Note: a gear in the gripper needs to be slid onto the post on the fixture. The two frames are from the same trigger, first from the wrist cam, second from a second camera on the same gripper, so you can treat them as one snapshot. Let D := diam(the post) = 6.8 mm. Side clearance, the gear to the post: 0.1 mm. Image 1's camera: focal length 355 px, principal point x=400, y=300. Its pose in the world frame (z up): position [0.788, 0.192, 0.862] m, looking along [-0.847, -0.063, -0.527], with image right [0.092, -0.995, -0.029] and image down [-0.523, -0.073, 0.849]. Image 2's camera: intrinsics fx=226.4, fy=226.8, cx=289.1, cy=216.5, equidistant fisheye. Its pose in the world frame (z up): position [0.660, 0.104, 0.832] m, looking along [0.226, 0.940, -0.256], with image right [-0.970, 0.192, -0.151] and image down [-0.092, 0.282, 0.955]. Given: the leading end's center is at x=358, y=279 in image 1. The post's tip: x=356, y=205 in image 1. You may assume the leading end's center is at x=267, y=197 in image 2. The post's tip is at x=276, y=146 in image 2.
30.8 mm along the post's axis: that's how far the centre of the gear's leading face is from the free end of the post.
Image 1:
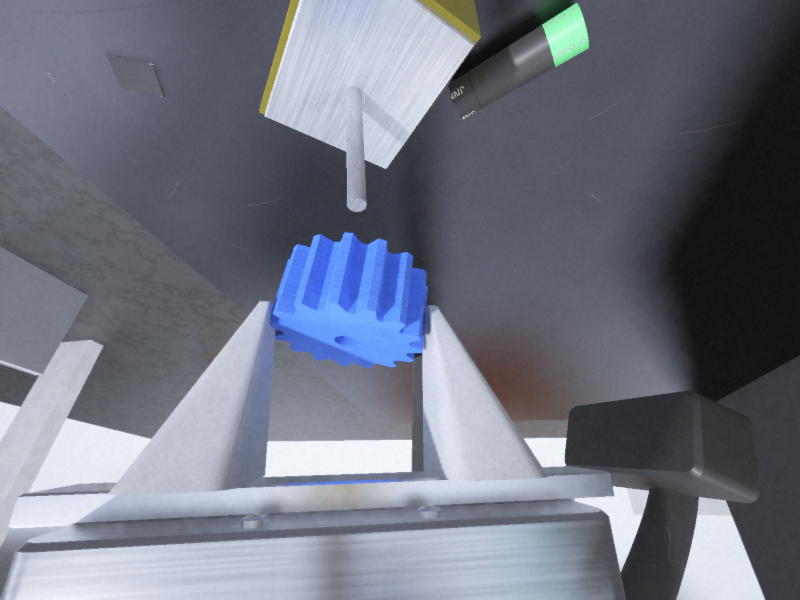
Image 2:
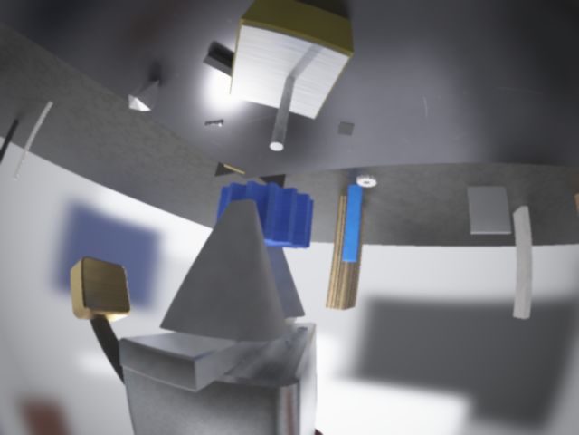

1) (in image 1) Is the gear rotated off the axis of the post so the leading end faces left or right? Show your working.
Leading end at x=358, y=279
20 mm back along its center line: x=347, y=337
If it were straight, that would be at x=360, y=338
The difference has a component of 12.8 px left
At about 3.52 px/mm, that's 12.8 / 3.52 = 3.6 mm
Its rear end leans asin(3.6 / 20) = 10° that way, so its leading end points right
=> right
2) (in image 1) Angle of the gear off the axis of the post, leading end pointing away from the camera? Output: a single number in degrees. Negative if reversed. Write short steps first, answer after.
If it were straight, the gear would be seen about 58° from end-on
It's seen about 58° from end-on
Its rear end leans 58 - 58 = 0°
=> 0
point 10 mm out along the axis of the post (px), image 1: x=357, y=227
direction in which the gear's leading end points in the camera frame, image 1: [0.10, -0.86, 0.50]
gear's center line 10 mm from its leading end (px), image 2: x=264, y=218
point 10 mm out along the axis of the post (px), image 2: x=273, y=161
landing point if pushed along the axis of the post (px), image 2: x=276, y=146
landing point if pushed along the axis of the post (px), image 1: x=356, y=205
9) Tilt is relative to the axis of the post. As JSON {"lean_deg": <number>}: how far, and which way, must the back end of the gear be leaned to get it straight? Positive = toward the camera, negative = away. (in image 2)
{"lean_deg": 10}
